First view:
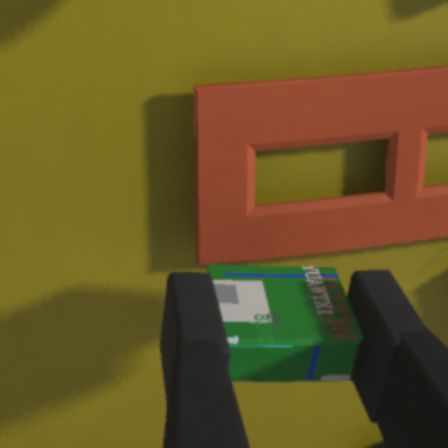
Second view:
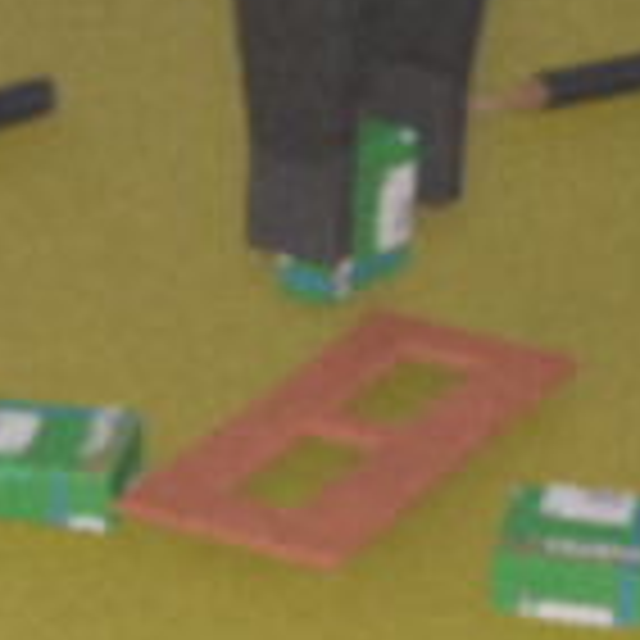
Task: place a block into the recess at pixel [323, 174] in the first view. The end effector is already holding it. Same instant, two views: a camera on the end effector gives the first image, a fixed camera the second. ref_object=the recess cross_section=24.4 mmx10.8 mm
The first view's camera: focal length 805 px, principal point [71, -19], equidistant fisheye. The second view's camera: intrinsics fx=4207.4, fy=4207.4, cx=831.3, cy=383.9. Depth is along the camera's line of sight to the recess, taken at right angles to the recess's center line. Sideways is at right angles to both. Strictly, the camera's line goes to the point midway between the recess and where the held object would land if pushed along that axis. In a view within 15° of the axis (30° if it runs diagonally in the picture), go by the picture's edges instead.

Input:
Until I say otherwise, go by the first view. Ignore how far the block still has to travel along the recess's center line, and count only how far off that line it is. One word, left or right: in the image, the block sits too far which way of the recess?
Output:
left

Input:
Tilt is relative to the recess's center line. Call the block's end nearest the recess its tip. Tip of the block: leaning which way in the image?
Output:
Right

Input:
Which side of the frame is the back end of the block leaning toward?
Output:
Left

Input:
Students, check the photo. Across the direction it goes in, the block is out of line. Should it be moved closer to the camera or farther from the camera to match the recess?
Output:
Closer

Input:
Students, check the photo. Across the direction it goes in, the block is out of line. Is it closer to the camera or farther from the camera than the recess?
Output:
Farther

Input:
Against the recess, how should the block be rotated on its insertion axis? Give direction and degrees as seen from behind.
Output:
Anticlockwise 6°

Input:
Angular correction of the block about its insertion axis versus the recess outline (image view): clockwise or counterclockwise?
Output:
counterclockwise

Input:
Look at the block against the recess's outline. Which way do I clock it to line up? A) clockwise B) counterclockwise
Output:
B
